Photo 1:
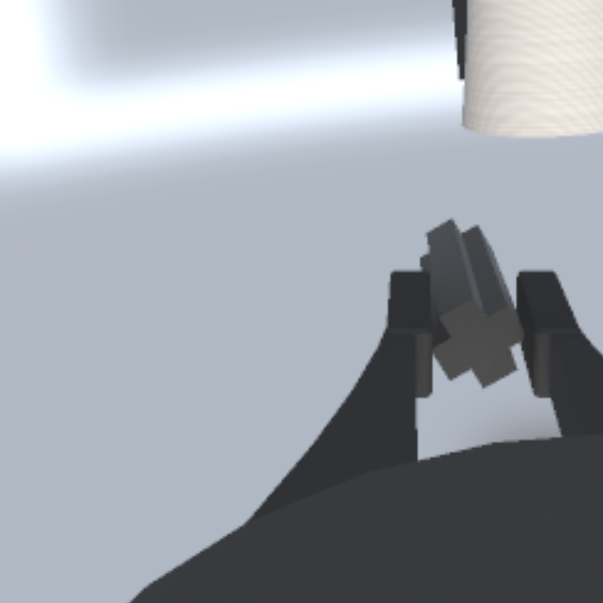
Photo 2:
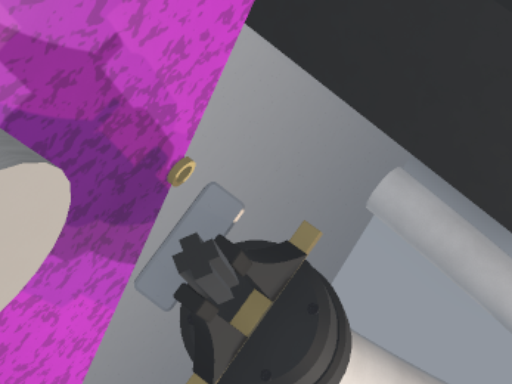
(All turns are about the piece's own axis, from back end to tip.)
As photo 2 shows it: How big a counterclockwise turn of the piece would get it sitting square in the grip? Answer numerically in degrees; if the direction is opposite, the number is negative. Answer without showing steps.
31
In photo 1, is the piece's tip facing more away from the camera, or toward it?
Away
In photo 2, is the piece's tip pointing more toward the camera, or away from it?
Toward
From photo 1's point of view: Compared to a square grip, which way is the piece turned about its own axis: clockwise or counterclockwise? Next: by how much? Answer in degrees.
Counterclockwise, 31 deg
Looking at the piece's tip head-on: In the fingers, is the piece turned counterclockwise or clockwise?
Clockwise
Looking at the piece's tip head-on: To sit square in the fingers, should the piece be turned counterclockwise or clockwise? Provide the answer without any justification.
Counterclockwise
